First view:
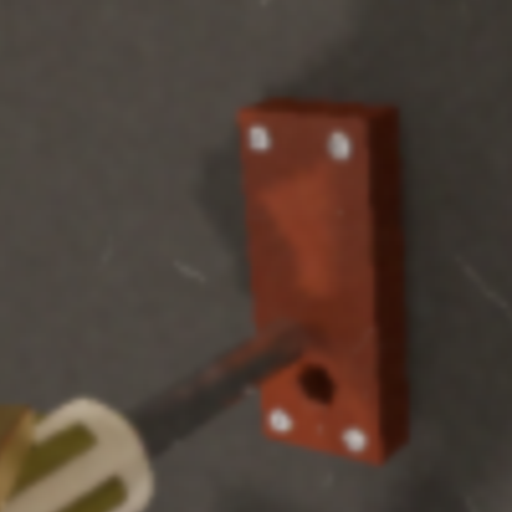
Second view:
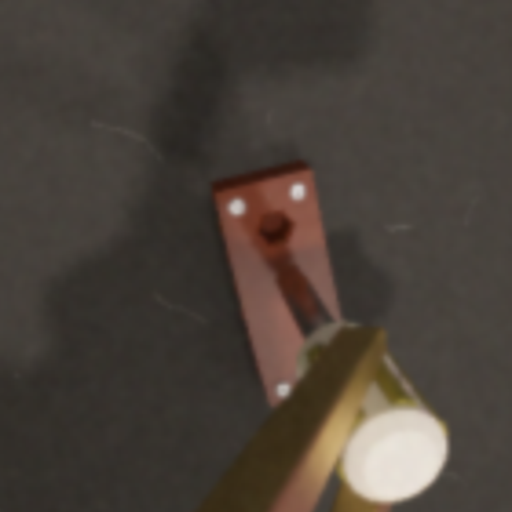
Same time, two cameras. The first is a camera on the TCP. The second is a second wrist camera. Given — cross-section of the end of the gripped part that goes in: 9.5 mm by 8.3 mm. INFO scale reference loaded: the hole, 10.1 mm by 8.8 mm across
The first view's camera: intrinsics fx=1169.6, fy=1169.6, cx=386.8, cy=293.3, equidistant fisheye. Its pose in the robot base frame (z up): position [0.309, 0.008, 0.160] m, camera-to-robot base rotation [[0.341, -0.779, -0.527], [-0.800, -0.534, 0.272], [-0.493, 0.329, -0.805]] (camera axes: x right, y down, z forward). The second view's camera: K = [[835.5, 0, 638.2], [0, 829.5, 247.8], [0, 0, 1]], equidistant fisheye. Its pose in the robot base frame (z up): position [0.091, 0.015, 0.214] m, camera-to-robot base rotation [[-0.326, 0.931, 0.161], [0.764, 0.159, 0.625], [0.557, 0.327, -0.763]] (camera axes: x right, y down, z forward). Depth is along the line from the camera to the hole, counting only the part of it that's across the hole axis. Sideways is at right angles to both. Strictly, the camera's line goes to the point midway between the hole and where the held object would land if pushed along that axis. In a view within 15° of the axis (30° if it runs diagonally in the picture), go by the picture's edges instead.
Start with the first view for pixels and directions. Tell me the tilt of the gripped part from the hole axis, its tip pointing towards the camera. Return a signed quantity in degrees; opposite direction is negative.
0
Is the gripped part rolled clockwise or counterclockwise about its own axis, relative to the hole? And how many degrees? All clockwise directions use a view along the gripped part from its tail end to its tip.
Hard to tell from this view: probably between 24° clockwise and 4° counterclockwise. I'd look again from closer, or from another side.
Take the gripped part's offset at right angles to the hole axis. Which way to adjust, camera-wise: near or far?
Far.
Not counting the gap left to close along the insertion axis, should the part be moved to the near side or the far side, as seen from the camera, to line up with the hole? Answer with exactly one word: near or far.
far
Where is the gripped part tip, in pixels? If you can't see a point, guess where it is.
(292, 336)
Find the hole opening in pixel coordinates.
(313, 386)
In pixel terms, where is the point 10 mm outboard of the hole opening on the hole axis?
(287, 405)
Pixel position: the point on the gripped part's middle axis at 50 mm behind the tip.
(132, 439)
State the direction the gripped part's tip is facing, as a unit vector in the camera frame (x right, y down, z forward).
[0.49, -0.33, 0.81]
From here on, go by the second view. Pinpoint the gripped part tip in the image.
(289, 277)
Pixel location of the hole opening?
(275, 228)
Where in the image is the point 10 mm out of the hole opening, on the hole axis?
(282, 239)
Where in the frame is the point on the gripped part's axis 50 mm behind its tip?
(330, 348)
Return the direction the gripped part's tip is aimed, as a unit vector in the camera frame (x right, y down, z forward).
[-0.56, -0.33, 0.76]
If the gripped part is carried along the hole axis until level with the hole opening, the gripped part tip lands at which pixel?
(285, 270)
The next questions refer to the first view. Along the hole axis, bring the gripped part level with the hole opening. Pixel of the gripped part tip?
(309, 326)
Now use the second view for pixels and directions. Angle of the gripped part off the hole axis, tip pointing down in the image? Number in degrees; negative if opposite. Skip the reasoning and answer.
0
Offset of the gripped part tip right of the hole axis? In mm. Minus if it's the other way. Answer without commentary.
0.8
